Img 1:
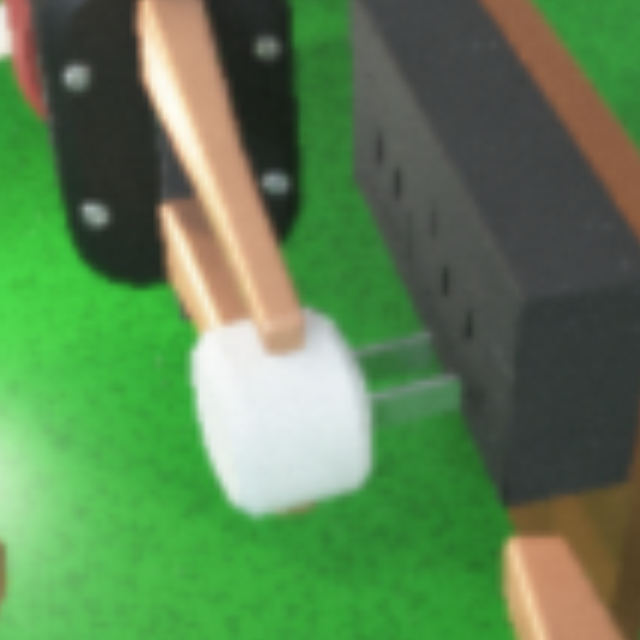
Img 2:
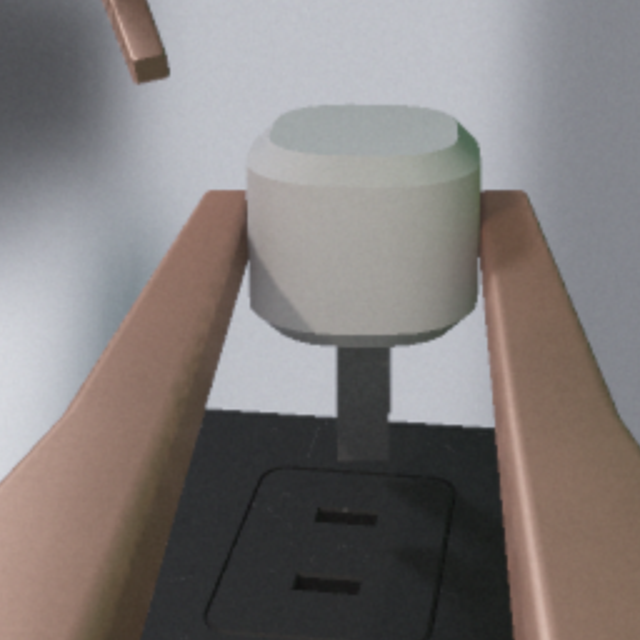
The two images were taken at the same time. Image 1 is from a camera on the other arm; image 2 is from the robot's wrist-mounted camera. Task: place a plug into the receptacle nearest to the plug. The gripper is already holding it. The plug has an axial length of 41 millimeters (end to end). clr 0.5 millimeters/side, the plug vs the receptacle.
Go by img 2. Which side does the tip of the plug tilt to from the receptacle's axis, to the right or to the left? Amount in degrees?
1° left
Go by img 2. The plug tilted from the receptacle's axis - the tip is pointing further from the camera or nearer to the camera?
nearer
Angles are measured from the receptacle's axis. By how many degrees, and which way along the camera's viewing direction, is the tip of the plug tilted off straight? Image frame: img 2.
5° toward the camera
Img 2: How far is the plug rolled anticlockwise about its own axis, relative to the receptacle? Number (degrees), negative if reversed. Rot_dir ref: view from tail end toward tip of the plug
7
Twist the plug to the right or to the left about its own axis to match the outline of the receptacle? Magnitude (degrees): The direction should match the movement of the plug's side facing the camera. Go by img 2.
7° left
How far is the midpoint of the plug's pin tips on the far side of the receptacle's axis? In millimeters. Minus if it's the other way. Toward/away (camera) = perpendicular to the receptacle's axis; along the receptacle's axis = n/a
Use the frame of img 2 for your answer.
14
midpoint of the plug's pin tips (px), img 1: (445, 369)
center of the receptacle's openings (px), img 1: (457, 306)
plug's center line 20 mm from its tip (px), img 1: (334, 397)
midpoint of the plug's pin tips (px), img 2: (365, 436)
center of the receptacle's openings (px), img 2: (338, 548)
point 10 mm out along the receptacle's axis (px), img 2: (336, 477)
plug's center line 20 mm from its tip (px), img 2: (365, 290)
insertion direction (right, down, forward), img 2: [0.00, 0.94, 0.34]
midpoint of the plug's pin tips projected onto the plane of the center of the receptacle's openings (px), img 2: (365, 480)
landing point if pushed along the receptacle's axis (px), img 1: (482, 362)
